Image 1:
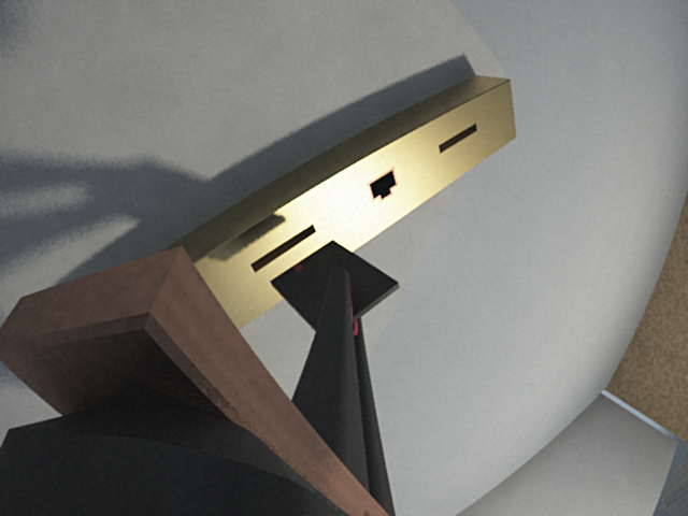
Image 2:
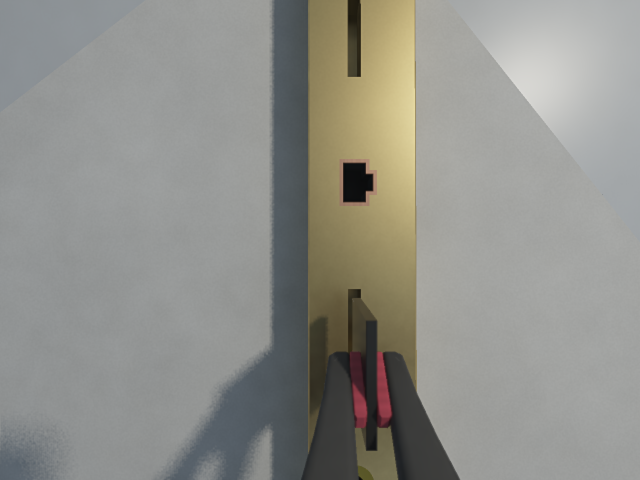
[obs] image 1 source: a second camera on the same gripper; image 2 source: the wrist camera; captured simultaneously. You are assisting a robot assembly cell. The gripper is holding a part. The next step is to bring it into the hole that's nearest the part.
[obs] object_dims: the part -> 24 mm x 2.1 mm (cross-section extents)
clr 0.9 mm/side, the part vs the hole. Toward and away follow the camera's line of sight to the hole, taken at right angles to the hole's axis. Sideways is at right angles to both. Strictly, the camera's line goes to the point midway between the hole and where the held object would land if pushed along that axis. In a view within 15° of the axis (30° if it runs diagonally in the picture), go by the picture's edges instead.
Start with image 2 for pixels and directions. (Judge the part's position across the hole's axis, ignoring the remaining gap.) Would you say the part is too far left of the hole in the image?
Yes
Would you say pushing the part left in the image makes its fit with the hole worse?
Yes
